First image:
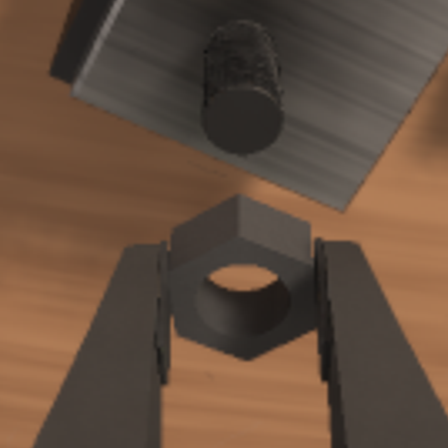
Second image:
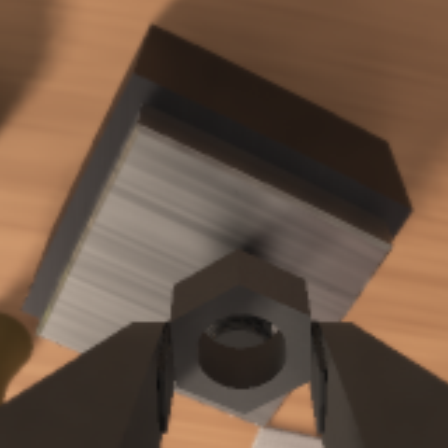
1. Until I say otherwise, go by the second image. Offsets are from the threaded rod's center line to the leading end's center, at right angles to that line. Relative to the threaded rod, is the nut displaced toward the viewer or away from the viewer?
Toward the viewer
